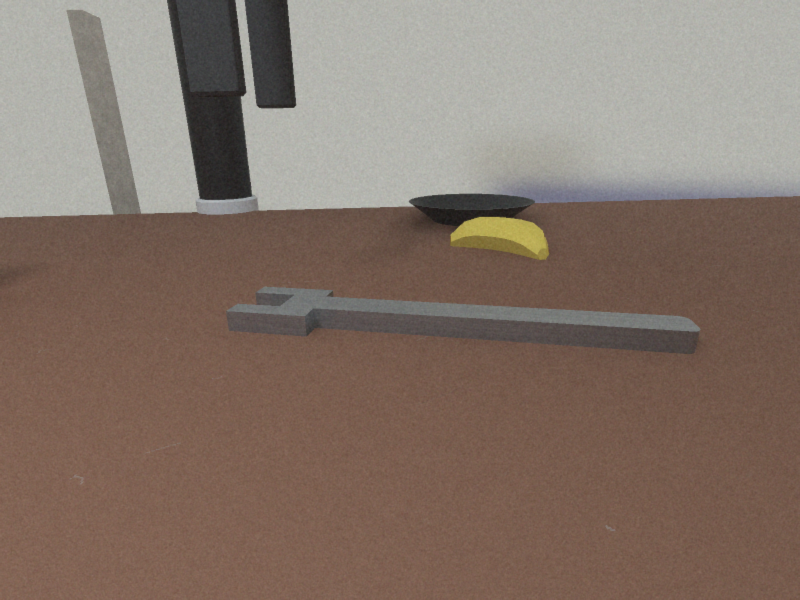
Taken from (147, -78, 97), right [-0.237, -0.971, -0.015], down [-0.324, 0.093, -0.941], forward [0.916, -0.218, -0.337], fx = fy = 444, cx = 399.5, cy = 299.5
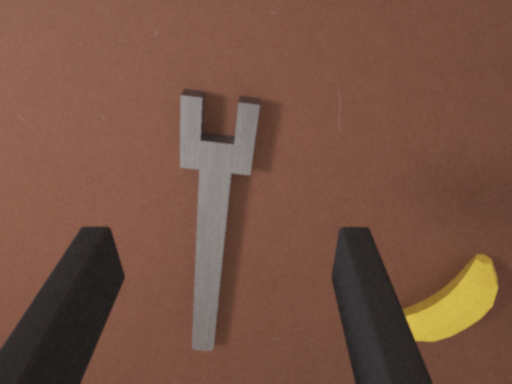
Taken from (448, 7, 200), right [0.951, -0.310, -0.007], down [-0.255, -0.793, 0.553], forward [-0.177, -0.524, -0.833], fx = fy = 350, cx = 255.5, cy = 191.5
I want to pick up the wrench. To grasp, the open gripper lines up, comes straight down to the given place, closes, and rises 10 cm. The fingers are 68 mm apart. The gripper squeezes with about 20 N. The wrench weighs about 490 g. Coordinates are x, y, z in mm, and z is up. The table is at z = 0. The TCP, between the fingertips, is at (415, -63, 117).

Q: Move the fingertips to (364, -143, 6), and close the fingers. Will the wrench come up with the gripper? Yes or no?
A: Yes

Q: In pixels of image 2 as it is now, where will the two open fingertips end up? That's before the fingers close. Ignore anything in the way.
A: (164, 238) and (257, 238)

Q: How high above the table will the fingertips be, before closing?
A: 6 mm
